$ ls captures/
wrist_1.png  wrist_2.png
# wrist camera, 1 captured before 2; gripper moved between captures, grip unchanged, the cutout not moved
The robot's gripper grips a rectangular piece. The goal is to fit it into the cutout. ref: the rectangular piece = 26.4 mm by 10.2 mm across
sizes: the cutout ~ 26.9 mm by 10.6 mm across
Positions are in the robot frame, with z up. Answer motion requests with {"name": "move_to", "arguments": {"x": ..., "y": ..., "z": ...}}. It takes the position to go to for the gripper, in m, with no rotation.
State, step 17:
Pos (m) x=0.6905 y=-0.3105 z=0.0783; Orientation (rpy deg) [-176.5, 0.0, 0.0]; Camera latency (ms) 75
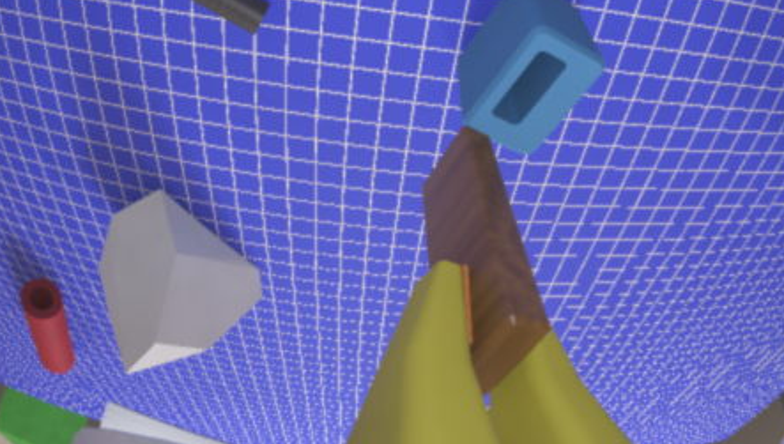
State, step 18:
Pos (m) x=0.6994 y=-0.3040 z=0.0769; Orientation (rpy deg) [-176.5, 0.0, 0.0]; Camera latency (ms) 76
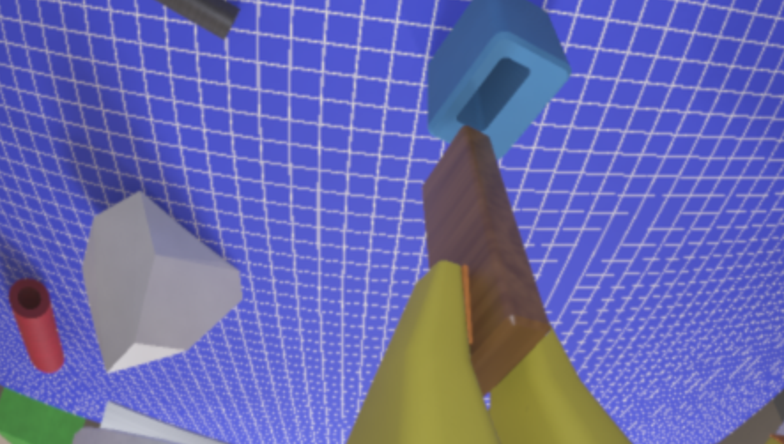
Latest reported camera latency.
76 ms

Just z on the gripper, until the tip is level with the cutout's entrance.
{"name": "move_to", "arguments": {"x": 0.6994, "y": -0.3040, "z": 0.0688}}

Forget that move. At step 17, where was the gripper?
x=0.6905 y=-0.3105 z=0.0783
